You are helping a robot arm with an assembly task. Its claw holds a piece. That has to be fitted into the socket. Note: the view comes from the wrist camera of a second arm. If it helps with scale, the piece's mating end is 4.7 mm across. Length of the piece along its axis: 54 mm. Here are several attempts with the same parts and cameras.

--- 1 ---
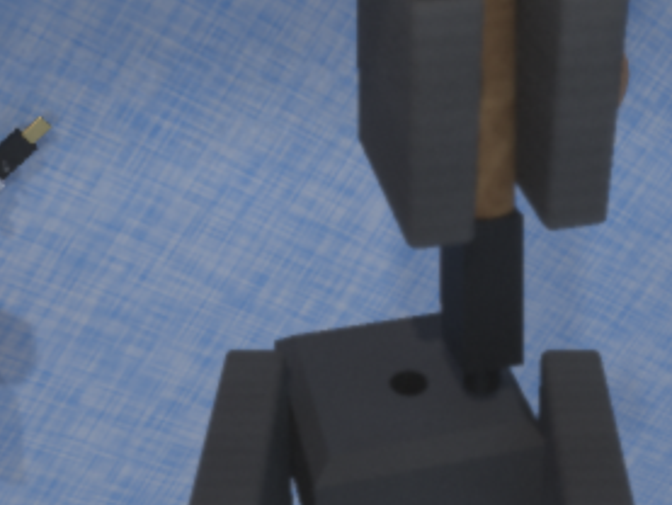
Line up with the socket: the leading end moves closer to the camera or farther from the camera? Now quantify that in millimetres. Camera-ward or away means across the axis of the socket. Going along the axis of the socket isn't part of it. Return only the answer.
farther, 2 mm
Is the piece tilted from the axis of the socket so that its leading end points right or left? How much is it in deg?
right, 3 degrees
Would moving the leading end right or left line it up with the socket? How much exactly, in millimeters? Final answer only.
left, 9 mm
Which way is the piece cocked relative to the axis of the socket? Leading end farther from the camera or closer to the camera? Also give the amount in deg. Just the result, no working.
closer, 11 degrees
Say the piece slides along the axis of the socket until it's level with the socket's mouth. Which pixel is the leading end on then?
(480, 399)

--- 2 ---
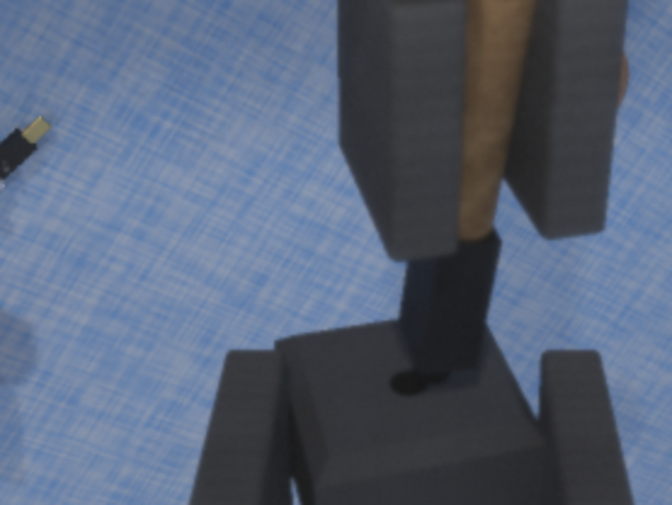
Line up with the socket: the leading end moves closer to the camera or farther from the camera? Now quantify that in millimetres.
farther, 1 mm
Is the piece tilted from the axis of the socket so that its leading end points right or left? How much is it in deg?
left, 6 degrees
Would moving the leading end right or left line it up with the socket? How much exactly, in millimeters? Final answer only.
left, 3 mm
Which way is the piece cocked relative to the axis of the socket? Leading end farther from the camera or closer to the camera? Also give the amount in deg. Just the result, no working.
farther, 3 degrees
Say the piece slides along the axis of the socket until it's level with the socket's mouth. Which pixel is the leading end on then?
(431, 389)

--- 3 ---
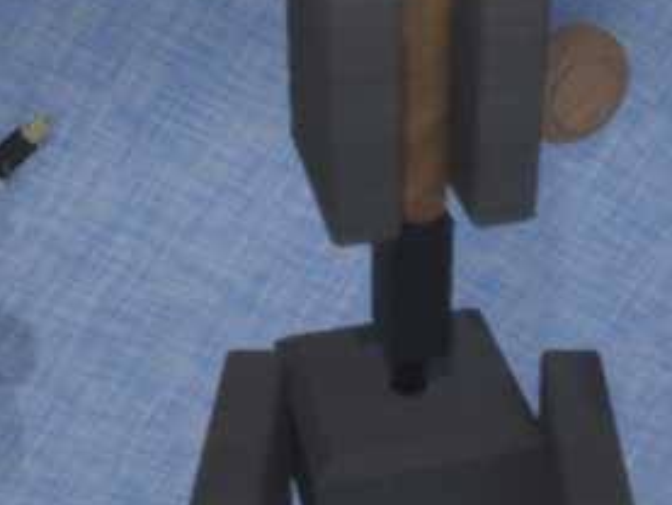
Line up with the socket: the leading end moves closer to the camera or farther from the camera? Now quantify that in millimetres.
0 mm
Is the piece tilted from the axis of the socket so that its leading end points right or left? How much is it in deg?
0 degrees
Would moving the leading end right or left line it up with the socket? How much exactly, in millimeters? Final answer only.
0 mm
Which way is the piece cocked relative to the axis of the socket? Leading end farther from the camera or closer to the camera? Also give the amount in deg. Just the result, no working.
0 degrees
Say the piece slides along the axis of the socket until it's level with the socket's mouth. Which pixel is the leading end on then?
(408, 383)

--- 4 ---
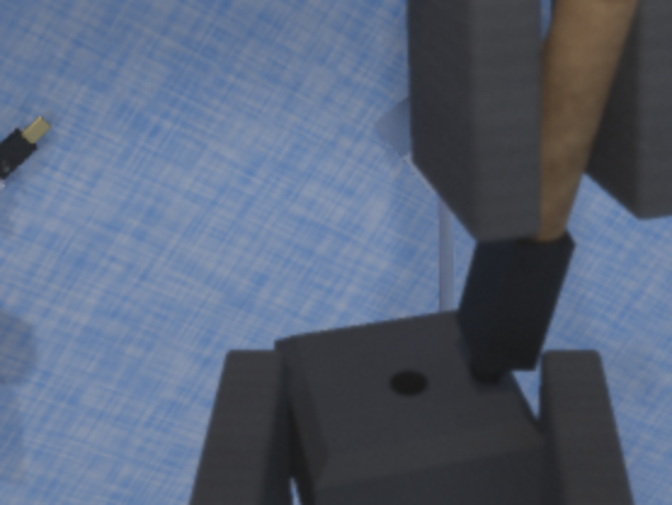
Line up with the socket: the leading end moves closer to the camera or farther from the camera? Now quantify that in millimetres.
farther, 1 mm
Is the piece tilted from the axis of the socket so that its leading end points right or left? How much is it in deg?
left, 10 degrees
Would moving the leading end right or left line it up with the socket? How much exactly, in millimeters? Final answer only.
left, 10 mm
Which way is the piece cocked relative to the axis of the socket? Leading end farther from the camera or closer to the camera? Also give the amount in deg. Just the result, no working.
farther, 2 degrees
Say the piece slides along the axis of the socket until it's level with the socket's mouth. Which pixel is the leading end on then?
(485, 390)

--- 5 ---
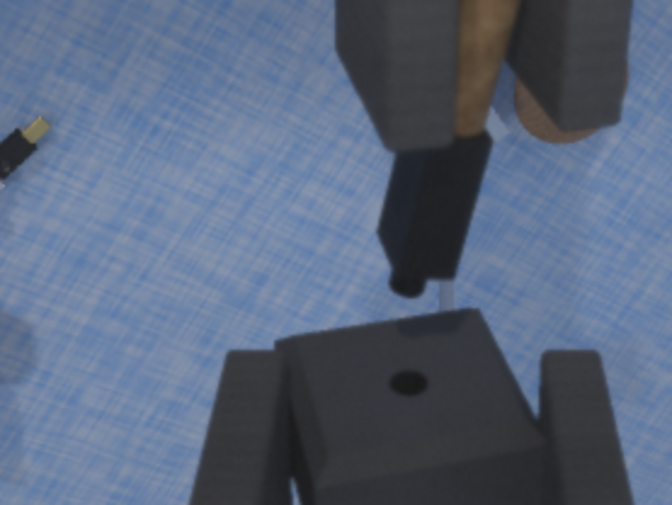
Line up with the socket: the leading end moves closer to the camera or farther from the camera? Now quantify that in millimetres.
closer, 2 mm
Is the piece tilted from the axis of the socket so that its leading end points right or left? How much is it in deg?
left, 12 degrees
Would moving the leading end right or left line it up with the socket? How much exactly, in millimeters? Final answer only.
right, 1 mm
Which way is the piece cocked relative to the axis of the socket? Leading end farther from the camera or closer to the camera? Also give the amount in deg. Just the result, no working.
closer, 1 degree
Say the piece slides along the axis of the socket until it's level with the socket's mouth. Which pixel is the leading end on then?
(404, 373)

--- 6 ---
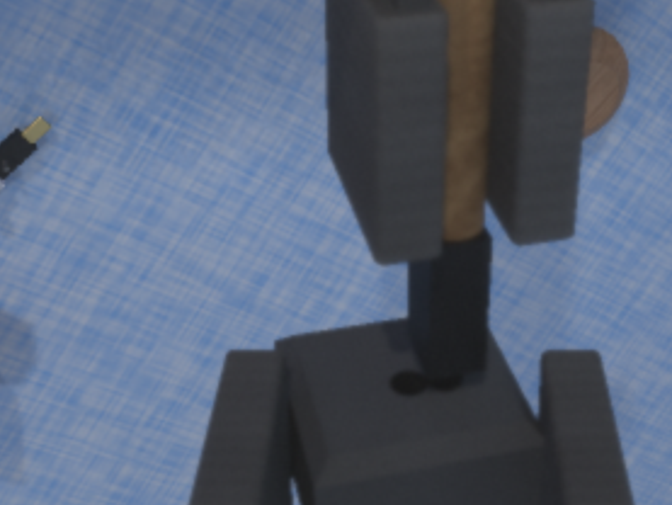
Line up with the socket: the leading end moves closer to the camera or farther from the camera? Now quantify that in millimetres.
closer, 1 mm
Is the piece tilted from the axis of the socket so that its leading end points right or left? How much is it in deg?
0 degrees
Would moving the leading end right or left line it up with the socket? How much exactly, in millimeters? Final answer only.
left, 5 mm
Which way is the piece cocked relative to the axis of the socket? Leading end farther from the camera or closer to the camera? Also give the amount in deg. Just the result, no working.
0 degrees
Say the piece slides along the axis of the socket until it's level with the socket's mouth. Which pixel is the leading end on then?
(444, 381)
